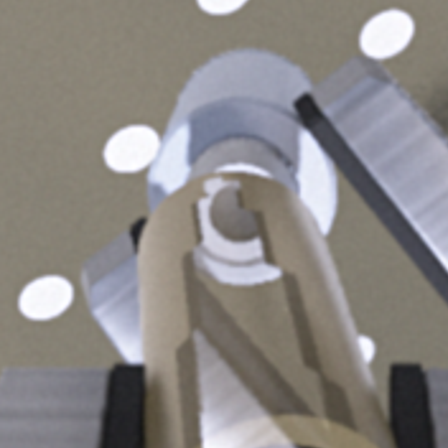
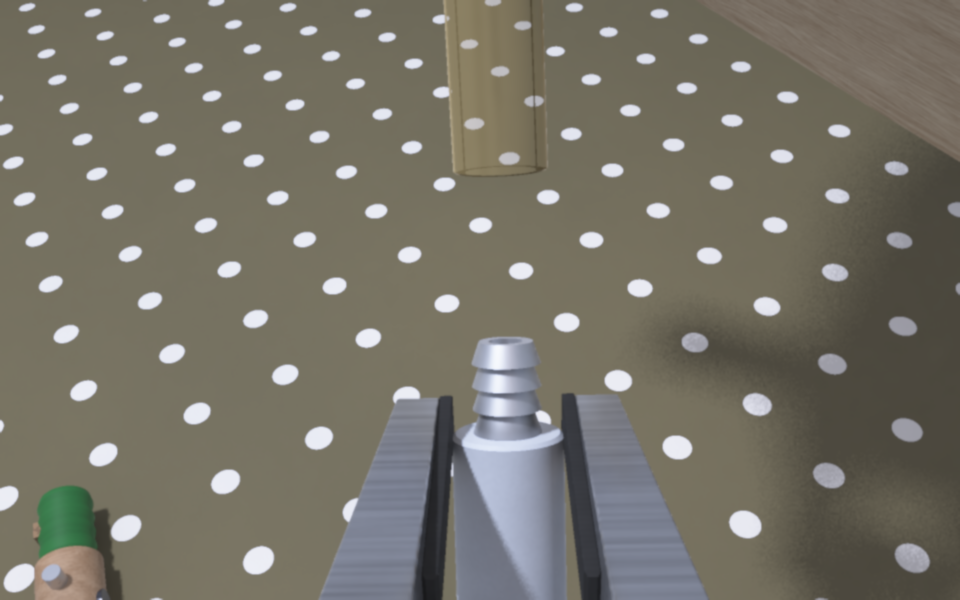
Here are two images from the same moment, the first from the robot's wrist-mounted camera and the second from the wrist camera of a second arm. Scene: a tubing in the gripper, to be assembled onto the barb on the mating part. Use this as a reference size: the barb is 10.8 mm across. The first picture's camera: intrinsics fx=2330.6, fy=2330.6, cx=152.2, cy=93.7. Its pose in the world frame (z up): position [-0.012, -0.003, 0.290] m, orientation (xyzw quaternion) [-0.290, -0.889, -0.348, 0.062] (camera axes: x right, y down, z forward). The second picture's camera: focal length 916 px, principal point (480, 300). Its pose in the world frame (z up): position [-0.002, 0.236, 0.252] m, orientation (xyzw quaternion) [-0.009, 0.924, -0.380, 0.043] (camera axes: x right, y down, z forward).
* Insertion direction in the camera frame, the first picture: [0.05, -0.09, 0.99]
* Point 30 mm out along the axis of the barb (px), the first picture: (233, 268)

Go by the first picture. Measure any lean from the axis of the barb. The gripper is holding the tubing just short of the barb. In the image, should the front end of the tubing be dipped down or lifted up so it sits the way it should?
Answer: down

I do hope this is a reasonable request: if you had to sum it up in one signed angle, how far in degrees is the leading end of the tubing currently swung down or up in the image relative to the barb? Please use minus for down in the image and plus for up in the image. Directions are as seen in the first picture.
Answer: +7°

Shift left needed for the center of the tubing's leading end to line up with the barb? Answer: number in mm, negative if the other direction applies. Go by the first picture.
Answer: 0
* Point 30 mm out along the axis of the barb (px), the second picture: (501, 146)
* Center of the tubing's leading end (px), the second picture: (500, 170)
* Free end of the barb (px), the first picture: (239, 212)
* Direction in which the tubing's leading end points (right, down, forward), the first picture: [-0.02, -0.21, 0.98]
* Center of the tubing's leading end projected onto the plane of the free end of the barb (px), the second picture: (504, 341)
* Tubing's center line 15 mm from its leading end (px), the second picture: (496, 69)
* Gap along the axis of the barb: 26 mm
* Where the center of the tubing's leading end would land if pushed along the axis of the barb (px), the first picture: (237, 213)
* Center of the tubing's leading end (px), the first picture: (232, 261)

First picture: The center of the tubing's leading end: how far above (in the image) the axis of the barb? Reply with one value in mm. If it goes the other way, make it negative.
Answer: 0
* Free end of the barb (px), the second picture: (505, 341)
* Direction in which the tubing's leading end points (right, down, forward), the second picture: [0.05, 0.97, 0.25]
